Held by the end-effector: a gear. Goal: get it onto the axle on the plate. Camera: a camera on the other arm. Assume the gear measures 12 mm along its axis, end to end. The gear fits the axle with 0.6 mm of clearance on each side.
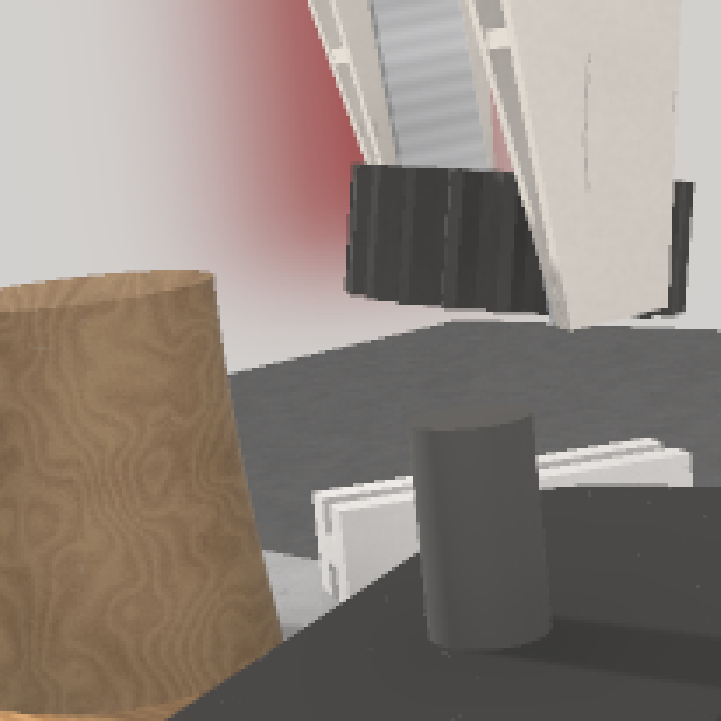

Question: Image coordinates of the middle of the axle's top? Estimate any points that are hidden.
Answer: [469, 416]
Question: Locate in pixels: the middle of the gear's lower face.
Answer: [513, 300]
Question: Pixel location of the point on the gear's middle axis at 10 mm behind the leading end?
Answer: [520, 195]
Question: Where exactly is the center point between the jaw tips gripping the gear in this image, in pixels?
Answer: [527, 297]
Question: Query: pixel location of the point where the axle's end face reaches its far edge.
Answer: [469, 405]
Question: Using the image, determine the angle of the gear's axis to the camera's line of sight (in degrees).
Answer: 86°
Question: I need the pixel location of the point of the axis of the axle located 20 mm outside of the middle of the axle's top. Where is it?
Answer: [450, 219]
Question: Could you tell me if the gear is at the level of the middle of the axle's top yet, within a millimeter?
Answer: no
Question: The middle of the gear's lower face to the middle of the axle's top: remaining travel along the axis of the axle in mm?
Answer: 12 mm
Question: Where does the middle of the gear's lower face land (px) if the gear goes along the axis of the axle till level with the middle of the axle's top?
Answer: [525, 428]
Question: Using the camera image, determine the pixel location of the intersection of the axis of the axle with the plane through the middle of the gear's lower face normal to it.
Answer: [458, 294]
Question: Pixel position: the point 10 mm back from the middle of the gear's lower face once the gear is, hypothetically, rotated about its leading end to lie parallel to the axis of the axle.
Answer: [503, 196]
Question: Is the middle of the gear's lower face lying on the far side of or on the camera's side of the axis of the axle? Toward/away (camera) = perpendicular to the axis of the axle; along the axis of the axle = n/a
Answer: camera's side
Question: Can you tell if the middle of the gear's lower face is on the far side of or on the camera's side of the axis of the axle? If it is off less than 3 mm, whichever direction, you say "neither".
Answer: camera's side
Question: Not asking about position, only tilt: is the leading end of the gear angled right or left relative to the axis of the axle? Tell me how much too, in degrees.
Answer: left, 9°
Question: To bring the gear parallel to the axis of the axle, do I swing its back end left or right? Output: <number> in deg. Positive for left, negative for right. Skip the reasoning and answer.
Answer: 9
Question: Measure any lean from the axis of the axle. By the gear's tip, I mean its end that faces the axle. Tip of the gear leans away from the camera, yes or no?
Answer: No
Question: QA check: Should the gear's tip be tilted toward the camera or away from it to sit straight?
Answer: The tip should be tilted 3° away from the camera.
